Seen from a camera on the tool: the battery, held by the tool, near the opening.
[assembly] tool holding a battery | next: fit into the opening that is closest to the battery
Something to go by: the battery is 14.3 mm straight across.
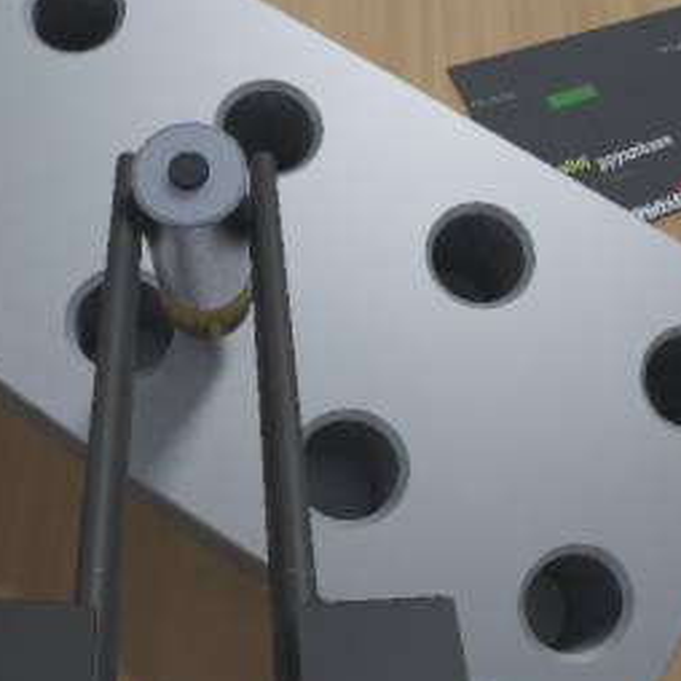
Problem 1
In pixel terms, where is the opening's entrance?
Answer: (123, 322)
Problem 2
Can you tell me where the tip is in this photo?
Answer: (207, 298)
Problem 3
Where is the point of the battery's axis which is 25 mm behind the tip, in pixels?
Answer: (199, 245)
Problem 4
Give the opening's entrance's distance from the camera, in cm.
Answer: 19.0 cm
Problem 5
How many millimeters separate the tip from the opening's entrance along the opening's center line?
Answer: 7.4 mm
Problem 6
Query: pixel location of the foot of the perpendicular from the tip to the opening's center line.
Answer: (121, 309)
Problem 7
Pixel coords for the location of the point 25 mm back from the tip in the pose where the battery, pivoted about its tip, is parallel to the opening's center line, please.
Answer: (209, 245)
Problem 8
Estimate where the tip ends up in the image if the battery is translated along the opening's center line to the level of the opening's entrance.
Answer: (207, 312)
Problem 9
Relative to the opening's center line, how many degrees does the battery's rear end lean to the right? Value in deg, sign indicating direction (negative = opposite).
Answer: -3
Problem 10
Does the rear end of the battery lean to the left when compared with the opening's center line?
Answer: yes
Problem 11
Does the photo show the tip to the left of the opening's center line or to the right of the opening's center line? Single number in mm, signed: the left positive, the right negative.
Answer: -14.1
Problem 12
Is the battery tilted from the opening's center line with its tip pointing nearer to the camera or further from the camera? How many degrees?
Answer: 0°
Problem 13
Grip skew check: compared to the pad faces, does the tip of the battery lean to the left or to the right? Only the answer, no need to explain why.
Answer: right
